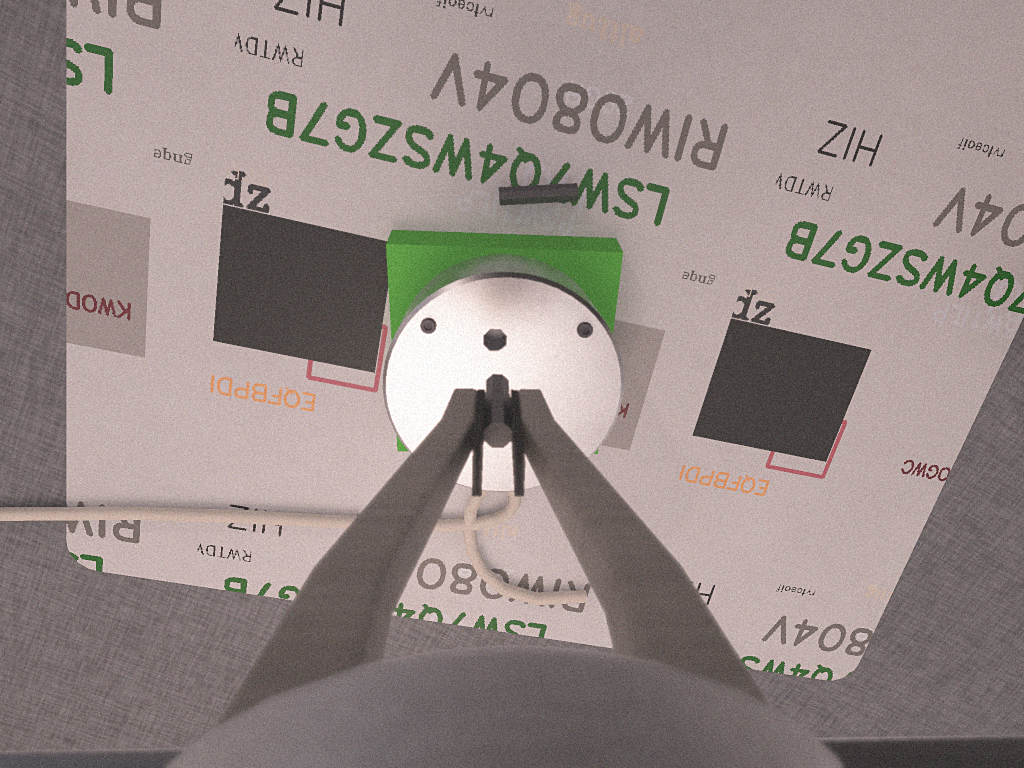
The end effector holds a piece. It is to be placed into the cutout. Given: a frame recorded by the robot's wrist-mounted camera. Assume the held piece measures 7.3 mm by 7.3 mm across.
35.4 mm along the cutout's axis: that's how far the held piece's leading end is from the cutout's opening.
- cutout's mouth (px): (495, 340)
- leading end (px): (497, 384)
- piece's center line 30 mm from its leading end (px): (497, 429)
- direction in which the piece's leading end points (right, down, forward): [-0.03, -0.39, 0.92]
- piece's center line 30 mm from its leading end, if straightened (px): (499, 430)
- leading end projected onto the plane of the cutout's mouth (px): (495, 346)
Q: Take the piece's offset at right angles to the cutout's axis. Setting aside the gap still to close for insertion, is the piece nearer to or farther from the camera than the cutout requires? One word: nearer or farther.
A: farther
